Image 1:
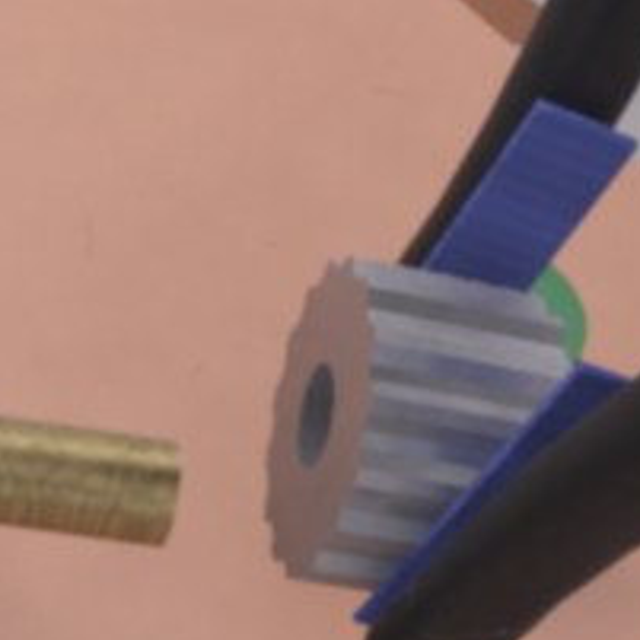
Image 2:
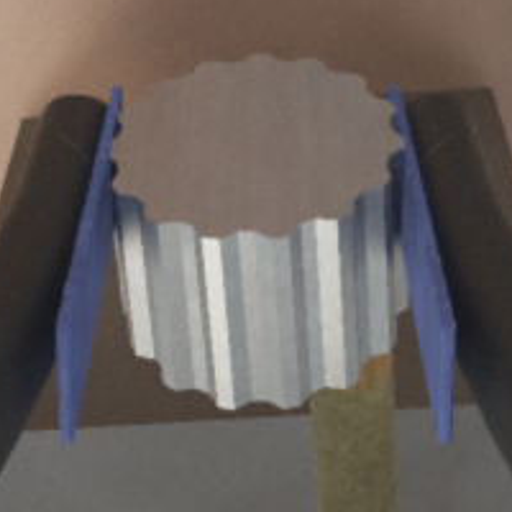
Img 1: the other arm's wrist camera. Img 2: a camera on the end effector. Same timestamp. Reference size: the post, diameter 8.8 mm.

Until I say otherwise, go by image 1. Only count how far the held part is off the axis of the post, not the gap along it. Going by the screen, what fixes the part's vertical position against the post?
Bring it lower
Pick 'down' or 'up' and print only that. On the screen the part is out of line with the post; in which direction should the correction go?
down
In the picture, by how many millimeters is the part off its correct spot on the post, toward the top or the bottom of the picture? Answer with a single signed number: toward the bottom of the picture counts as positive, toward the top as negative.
-8.2 mm
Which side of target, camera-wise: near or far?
Far.
